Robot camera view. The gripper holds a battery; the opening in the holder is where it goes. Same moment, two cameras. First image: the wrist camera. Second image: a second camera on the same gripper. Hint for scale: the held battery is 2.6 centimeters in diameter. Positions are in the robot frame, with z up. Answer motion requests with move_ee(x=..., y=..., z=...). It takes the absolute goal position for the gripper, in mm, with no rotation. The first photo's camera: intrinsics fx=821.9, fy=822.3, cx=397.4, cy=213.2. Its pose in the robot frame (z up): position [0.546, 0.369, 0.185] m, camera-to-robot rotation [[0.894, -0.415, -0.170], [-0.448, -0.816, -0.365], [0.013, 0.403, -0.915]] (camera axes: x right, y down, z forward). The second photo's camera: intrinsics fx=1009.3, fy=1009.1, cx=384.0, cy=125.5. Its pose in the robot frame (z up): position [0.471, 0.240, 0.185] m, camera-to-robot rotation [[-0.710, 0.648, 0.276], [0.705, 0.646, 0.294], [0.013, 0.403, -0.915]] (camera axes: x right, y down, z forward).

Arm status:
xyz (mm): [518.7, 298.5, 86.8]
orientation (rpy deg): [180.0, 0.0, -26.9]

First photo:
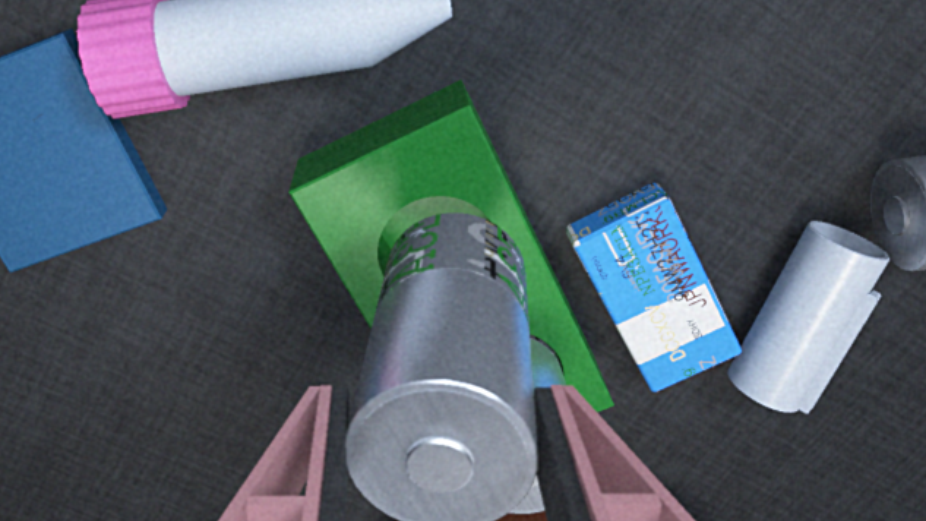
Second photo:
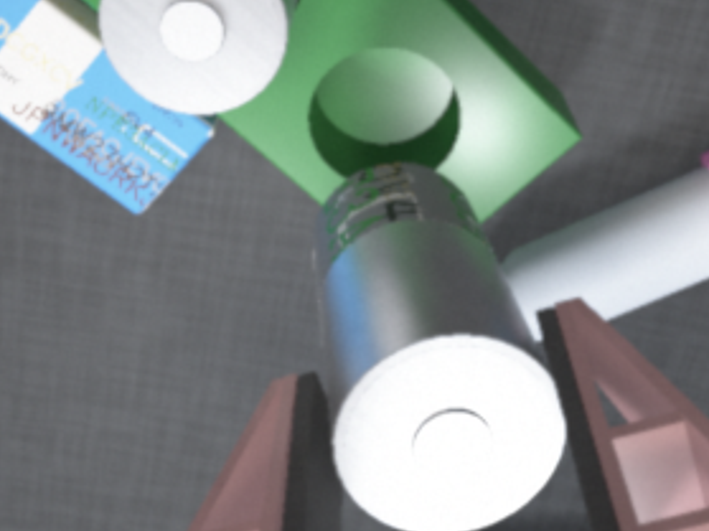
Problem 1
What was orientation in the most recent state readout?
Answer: [180.0, 0.0, -26.9]
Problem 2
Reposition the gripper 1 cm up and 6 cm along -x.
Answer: move_ee(x=458.7, y=298.5, z=96.8)
